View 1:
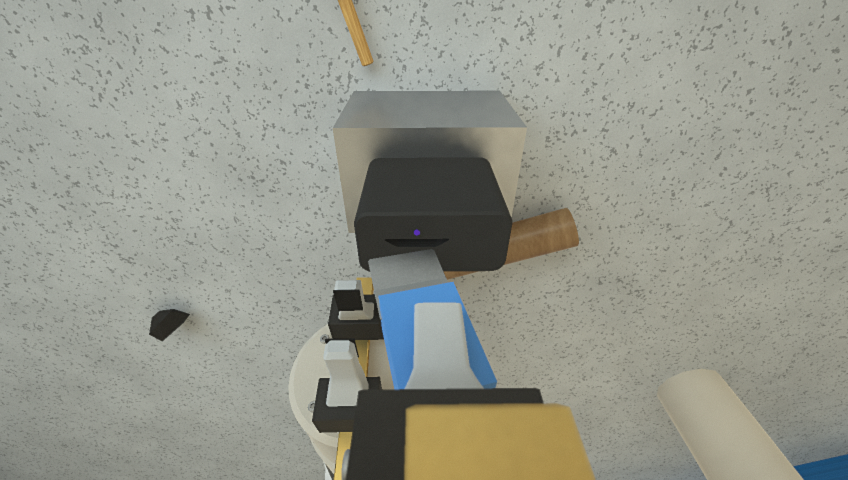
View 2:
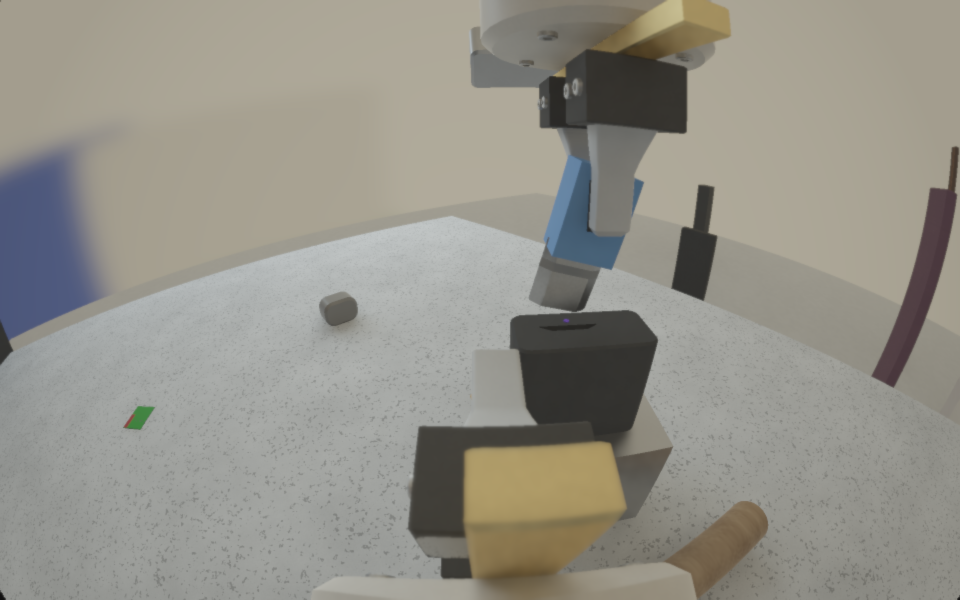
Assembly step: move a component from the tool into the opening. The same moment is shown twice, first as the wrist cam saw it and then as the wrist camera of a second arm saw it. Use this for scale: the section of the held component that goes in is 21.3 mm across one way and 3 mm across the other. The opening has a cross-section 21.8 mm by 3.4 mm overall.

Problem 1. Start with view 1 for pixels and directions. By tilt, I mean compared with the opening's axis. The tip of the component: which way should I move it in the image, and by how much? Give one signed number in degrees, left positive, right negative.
-14.1°

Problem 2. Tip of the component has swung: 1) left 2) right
1

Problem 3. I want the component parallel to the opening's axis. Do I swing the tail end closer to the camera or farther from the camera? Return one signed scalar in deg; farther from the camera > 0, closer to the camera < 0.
-3.8

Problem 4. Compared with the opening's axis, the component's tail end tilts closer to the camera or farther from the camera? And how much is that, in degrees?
3.8 deg farther

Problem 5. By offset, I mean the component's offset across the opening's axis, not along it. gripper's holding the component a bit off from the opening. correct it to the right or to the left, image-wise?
to the right

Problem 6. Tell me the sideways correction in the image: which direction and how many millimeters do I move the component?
Right, 5.0 mm
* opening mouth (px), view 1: (416, 243)
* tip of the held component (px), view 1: (401, 257)
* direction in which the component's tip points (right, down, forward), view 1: [-0.25, -0.63, 0.73]
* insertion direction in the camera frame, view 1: [-0.02, -0.59, 0.81]
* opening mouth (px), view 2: (569, 327)
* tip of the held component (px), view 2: (557, 307)
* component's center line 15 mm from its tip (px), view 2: (571, 268)
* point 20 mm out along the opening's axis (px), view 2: (574, 275)
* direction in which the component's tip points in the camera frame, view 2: [-0.22, 0.85, 0.48]
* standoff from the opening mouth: 8.2 mm
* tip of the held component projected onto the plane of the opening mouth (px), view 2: (555, 327)
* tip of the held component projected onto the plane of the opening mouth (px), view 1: (402, 242)
